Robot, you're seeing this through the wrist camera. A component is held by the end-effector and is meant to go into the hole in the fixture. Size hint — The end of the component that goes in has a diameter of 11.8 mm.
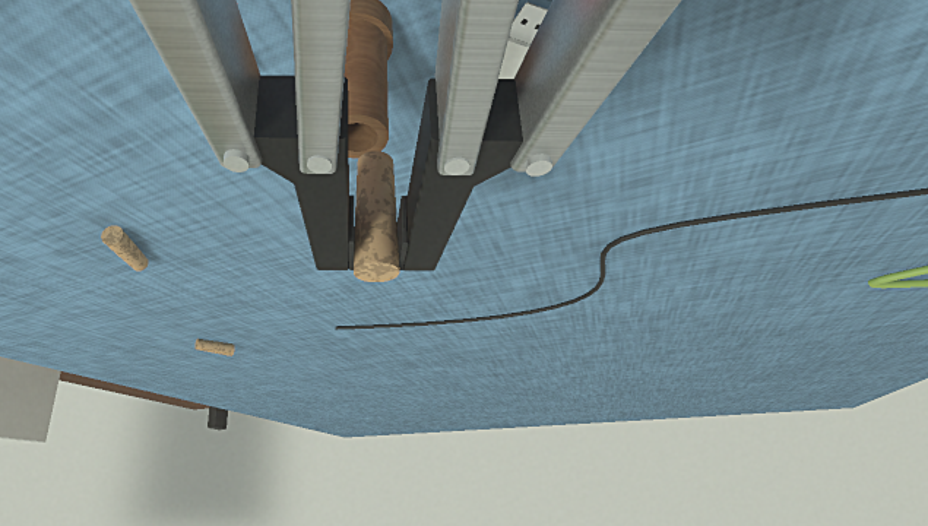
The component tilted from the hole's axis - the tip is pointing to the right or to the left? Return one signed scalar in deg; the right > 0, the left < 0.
0
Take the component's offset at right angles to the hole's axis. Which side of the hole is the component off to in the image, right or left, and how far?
Right, 5.5 mm
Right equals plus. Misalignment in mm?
5.5 mm
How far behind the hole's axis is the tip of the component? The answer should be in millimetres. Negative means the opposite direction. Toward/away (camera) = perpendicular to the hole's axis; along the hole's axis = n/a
0.2
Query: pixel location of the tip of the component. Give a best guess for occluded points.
[375, 162]
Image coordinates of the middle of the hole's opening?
[357, 137]
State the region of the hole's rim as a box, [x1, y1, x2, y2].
[336, 123, 377, 151]
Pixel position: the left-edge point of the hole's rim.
[336, 138]
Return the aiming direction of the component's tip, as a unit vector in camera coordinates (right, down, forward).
[0.00, -0.94, 0.34]
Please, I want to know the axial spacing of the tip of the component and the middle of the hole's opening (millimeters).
8.9 mm
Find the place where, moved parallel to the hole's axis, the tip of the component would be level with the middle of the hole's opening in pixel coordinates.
[375, 138]
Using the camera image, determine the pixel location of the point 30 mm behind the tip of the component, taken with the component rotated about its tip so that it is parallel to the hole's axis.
[376, 253]
